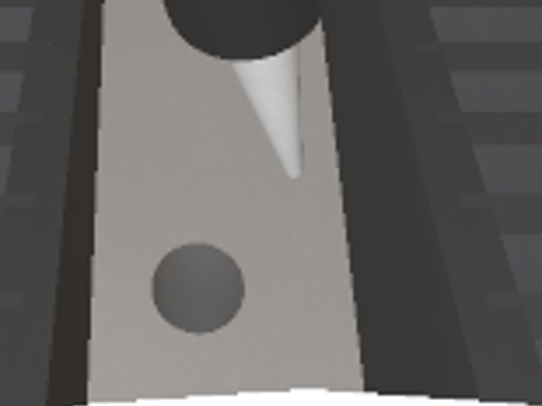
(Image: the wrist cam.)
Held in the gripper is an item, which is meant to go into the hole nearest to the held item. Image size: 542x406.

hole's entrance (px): [197, 287]
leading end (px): [293, 169]
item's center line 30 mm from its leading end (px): [255, 19]
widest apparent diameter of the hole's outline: 93 px
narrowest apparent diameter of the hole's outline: 90 px
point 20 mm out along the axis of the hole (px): [200, 203]
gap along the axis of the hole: 13.5 mm
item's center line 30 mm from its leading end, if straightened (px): [310, 21]
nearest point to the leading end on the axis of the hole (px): [199, 232]
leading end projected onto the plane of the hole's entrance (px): [287, 226]

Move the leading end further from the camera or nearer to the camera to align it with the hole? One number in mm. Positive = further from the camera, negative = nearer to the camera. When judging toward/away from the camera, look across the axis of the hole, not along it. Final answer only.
-8.1

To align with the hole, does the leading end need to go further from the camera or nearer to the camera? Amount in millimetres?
nearer, 8.1 mm

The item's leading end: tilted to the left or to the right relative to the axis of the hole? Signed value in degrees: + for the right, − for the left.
10.1

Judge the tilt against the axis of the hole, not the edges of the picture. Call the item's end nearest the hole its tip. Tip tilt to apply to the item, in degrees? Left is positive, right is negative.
+10.1°

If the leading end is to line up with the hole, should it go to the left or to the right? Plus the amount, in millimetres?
left, 9.5 mm

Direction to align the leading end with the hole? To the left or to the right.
left
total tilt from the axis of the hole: 10.1°
